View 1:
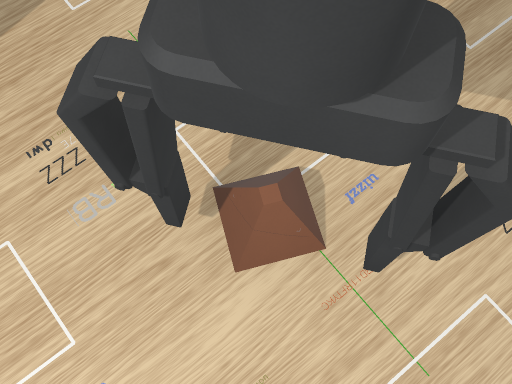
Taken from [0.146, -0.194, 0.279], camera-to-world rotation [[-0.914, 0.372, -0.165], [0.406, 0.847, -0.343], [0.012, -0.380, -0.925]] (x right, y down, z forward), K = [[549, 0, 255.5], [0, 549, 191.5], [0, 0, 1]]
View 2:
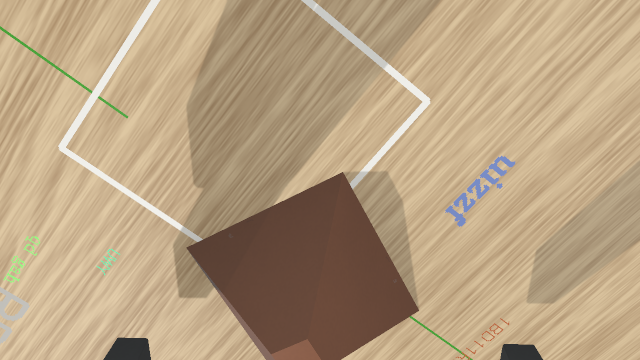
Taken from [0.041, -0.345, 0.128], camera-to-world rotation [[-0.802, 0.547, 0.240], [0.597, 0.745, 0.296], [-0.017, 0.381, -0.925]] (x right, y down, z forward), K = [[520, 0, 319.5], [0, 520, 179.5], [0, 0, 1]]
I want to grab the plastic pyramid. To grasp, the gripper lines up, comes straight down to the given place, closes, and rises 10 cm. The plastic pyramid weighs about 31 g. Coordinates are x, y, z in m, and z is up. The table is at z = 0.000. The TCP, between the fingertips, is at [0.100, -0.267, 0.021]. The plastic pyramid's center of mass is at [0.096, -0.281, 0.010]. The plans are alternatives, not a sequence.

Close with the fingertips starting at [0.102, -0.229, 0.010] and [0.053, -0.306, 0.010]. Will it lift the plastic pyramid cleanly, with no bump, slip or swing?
No

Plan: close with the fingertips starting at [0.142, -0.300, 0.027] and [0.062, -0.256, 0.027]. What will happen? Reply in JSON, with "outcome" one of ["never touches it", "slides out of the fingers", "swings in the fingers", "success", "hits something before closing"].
{"outcome": "slides out of the fingers"}
